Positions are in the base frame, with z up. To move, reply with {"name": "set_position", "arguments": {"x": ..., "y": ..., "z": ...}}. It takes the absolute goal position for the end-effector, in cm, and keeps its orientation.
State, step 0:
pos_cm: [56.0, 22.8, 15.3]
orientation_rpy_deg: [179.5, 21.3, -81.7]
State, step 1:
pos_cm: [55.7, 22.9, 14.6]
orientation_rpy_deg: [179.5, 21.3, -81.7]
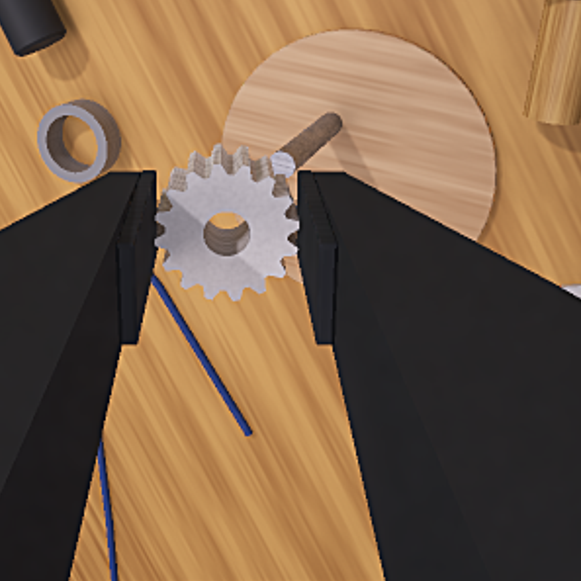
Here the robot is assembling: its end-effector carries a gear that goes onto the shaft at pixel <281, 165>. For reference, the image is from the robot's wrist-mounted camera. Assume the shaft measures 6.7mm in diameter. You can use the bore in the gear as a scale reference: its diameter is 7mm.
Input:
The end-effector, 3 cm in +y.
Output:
{"name": "set_position", "arguments": {"x": 55.7, "y": 25.9, "z": 14.6}}
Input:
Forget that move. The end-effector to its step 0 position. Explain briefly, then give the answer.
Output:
Now at [55.7, 22.9, 14.6]
Move by [0.3, -0.1, 0.7]
x: 55.7 + 0.3 = 56.0
y: 22.9 - 0.1 = 22.8
z: 14.6 + 0.7 = 15.3
Final answer: {"name": "set_position", "arguments": {"x": 56.0, "y": 22.8, "z": 15.3}}
